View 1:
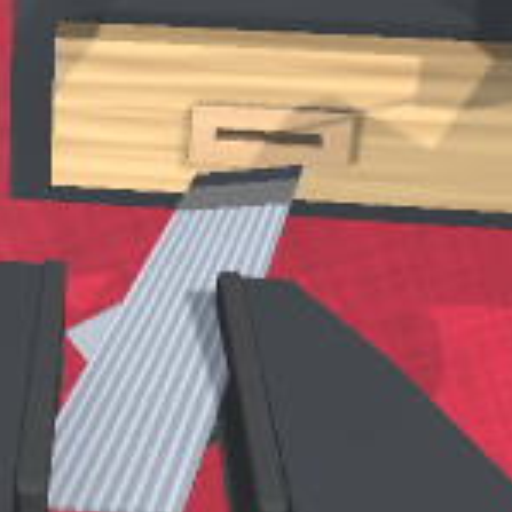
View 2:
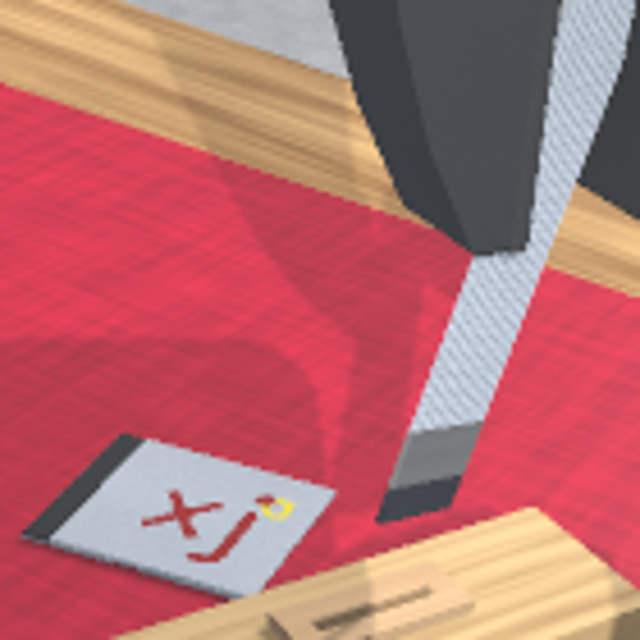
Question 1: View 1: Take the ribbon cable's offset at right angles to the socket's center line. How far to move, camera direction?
1 mm away from the camera.
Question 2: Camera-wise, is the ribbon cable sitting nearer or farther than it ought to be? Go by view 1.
nearer
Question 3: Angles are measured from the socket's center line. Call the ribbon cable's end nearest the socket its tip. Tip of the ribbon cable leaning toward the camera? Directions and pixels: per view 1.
No
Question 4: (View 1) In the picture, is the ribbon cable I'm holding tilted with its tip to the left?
No
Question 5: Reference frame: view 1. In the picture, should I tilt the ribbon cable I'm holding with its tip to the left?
Yes
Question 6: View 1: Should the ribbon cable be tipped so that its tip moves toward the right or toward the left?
Its tip should move toward the left.
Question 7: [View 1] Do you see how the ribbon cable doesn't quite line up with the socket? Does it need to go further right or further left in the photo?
It needs to go further right.
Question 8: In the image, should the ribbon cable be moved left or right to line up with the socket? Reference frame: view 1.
Right
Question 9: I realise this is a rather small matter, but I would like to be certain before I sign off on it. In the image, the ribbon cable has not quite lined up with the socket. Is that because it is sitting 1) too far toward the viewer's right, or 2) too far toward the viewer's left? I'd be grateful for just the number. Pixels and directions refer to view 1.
2
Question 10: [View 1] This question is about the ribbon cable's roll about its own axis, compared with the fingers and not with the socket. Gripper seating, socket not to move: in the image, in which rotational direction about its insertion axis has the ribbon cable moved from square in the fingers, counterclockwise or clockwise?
Counterclockwise
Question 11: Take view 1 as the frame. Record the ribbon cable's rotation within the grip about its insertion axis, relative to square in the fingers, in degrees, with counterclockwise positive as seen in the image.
+17.6°
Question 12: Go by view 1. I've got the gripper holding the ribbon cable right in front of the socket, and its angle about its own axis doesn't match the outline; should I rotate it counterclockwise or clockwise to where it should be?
Rotate it 17.6° clockwise.
